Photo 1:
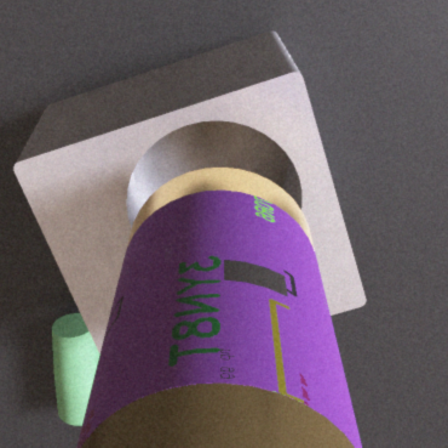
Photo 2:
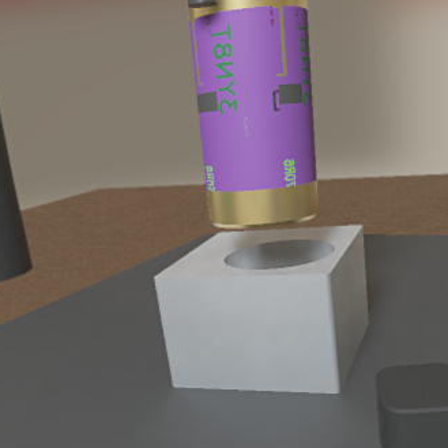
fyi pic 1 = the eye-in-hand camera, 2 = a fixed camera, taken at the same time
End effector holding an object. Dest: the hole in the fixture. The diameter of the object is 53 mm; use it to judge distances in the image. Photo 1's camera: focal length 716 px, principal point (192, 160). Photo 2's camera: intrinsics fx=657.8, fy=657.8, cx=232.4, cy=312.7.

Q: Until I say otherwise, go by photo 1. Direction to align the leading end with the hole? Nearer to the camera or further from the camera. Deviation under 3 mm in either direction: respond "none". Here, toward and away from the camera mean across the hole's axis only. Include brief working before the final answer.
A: Photo 1: leading end at (220, 248), hole at (214, 204)
Photo 2: leading end at (264, 219), hole at (279, 253)
Let g be the gap along the axis, d the offset away from photo 1's camera, and s the offset to the right in photo 1
s ≈ 0.2 mm
In photo 1 it looks 13.0 mm out along the axis: 0.44 g + 0.9 d = 13.0
In photo 2 it looks 17.4 mm out along the axis: 0.97 g + 0.12 d - 0.21 s = 17.4
Solving: g = 17.2 mm, d = 6.0 mm
Final answer: nearer
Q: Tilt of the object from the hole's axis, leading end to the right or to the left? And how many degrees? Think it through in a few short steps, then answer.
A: Leading end at (220, 248)
50 mm back along its center line: (219, 356)
If it were straight, that would be at (232, 356)
The difference has a component of 12.5 px to the left
At about 4.4 px/mm, that's 12.5 / 4.4 = 2.8 mm
Its back end leans asin(2.8 / 50) = 3° that way, so its leading end points to the right
Final answer: right, 3 degrees
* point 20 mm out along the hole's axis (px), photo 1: (217, 234)
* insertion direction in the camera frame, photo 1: [-0.02, -0.38, 0.93]
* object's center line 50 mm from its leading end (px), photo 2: (255, 112)
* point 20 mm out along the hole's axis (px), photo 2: (274, 213)
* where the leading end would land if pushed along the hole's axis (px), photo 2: (267, 253)
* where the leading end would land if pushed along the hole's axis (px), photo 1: (217, 221)
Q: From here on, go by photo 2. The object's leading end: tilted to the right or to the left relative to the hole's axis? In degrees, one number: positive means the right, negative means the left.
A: -2
